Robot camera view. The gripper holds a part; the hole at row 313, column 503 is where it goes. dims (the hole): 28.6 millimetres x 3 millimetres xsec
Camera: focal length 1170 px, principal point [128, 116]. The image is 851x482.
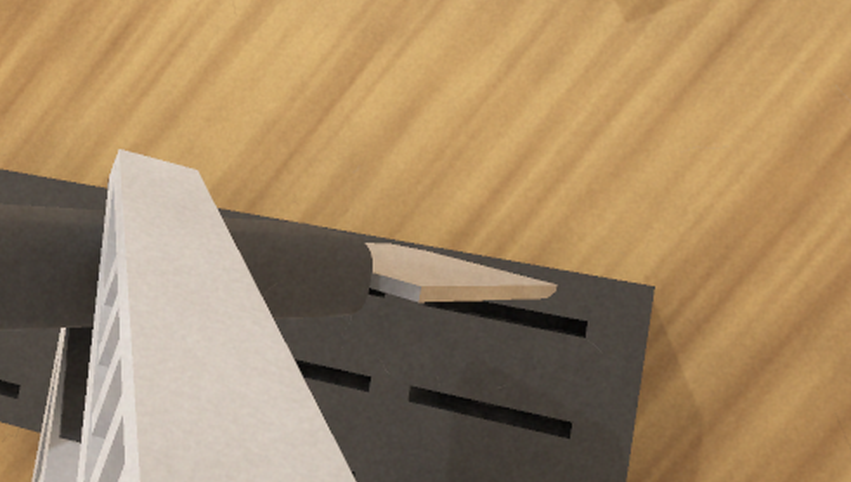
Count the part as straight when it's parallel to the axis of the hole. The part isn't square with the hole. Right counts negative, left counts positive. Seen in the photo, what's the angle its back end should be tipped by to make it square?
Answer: -20.9°
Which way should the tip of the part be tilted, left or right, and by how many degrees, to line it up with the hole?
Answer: Left, 20.9 degrees
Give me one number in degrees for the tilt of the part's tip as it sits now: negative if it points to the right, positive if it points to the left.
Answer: -20.9°
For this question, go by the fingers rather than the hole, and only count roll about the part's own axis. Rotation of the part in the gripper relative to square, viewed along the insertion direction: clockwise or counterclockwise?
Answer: Counterclockwise
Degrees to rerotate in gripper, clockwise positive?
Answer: +20.6°
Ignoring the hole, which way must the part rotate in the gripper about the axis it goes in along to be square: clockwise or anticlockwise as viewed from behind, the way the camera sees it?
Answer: clockwise
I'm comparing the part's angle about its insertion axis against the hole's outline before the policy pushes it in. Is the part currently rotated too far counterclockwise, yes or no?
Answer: No.
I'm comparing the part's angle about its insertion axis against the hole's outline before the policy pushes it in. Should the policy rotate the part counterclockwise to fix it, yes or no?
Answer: Yes.
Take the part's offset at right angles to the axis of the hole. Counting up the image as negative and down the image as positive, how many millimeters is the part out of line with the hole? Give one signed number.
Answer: -7 mm
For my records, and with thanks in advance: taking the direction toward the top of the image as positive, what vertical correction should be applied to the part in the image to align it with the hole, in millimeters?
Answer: -7 mm
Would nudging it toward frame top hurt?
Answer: Yes
